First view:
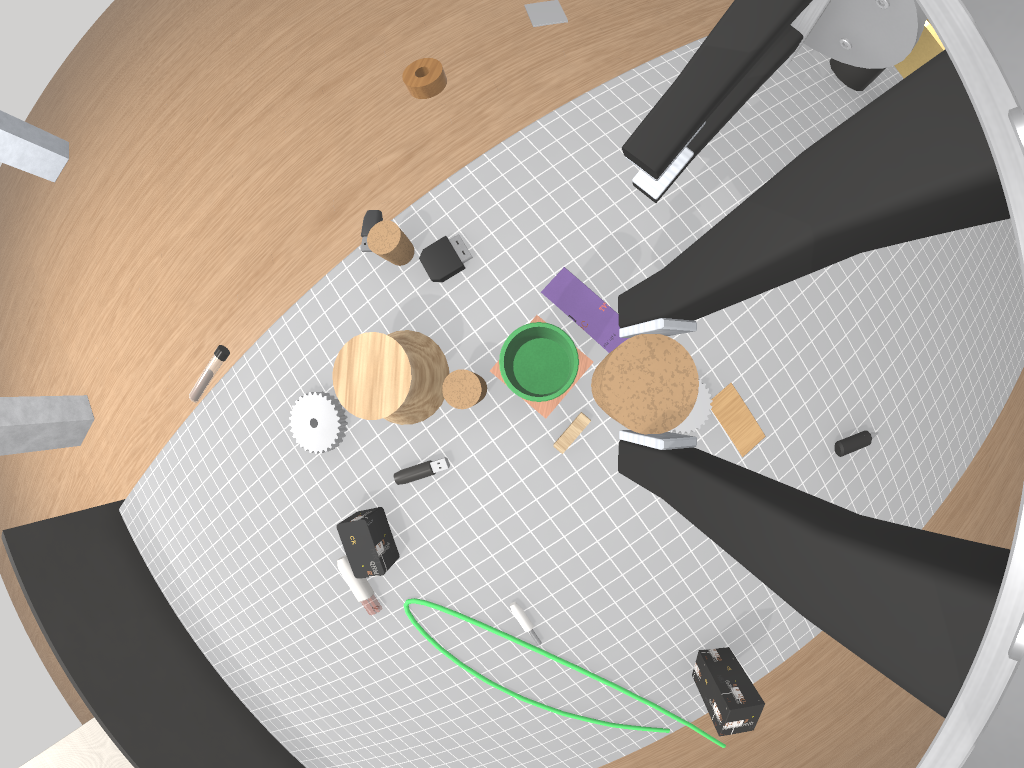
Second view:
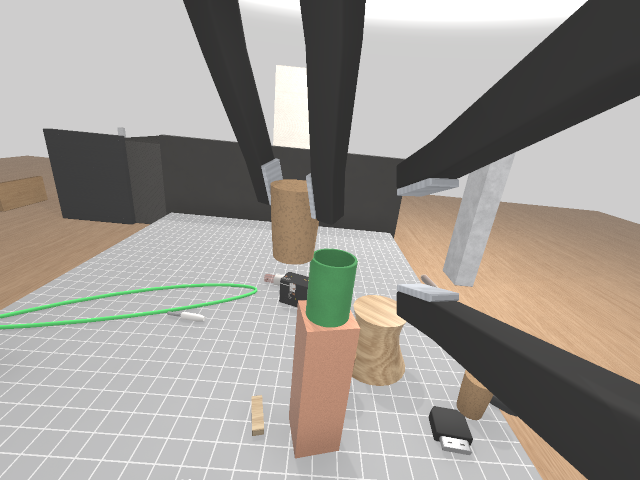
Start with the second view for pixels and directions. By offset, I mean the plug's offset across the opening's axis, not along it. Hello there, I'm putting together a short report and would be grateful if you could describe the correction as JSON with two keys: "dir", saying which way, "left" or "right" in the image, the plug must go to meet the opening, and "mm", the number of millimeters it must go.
{"dir": "right", "mm": 23.3}

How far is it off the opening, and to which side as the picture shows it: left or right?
23.3 mm to the left

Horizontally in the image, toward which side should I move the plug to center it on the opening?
The right.

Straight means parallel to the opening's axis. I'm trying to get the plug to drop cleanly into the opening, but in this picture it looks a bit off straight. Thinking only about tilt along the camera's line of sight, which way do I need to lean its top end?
Away from the camera

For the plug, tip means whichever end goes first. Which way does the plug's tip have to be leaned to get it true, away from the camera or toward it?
Toward

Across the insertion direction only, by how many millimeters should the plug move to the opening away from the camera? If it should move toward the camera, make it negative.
+18.6 mm

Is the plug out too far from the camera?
No

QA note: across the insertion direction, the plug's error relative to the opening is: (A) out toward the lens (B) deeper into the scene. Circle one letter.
A
